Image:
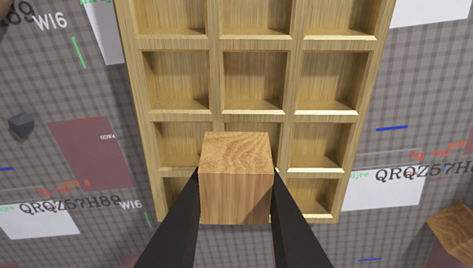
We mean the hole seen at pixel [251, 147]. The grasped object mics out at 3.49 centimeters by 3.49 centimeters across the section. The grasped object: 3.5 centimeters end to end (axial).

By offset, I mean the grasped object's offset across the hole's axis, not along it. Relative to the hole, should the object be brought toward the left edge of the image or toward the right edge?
It should be brought toward the right edge.
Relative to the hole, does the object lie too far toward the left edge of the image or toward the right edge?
It lies too far toward the left edge.
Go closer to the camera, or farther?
Farther.
